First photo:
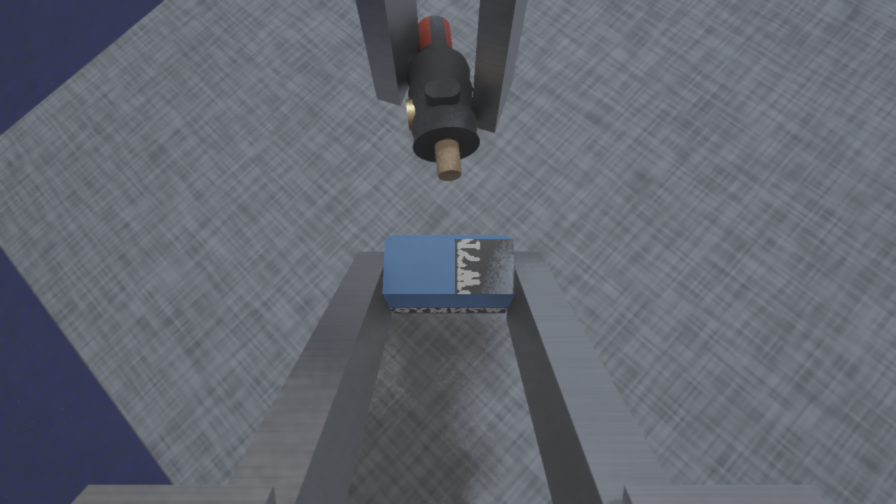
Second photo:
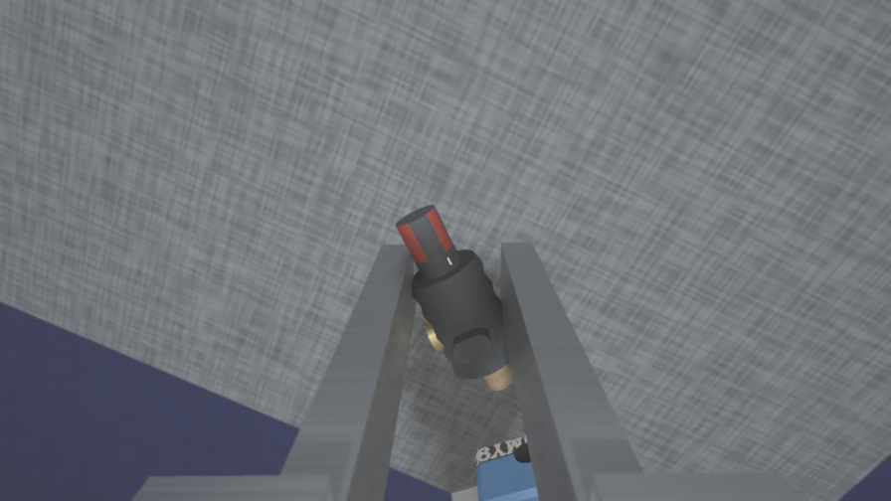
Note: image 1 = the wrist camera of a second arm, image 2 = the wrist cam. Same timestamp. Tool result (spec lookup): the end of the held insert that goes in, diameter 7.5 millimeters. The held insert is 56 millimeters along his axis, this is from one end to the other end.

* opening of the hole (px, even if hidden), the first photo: (451, 251)
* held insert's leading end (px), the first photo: (449, 175)
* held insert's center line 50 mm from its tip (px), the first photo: (434, 42)
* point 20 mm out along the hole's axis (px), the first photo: (451, 187)
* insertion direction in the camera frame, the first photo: [0.00, 0.95, -0.31]
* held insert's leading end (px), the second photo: (500, 382)
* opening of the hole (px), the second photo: (527, 452)
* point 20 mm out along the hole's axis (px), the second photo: (507, 400)
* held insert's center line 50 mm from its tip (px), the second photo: (424, 234)
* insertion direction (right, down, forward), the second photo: [0.34, 0.89, 0.31]
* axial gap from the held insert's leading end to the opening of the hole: 25.1 mm
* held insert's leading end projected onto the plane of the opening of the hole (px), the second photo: (525, 448)
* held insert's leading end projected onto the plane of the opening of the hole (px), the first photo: (449, 254)
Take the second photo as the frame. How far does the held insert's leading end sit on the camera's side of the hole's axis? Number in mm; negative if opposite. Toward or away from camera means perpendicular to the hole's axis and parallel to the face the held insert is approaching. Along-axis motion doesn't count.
-2.1
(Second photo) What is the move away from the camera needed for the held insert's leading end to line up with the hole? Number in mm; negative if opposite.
-2.1
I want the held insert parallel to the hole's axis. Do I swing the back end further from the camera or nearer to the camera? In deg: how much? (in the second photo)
nearer, 0.7 degrees
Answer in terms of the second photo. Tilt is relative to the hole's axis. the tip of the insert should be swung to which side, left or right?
left
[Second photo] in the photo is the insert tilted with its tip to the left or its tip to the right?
right
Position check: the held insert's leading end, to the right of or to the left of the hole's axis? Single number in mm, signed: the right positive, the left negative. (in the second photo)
-0.1
